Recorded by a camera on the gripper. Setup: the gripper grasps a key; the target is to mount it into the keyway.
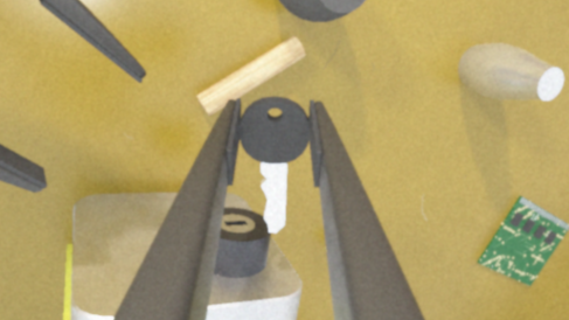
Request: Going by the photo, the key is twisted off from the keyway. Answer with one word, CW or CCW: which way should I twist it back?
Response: CCW

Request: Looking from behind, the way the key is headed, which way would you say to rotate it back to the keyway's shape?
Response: Counterclockwise.

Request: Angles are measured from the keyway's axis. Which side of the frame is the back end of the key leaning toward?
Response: Left

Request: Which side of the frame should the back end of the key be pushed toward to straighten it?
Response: Right

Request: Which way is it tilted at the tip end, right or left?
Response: right

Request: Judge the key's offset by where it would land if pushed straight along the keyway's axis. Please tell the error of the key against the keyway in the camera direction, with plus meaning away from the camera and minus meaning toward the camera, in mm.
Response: -18.2 mm

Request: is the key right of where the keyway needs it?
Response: yes

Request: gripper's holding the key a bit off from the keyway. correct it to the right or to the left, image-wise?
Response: to the left

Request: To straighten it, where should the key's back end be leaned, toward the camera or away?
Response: It should be leaned away from the camera.
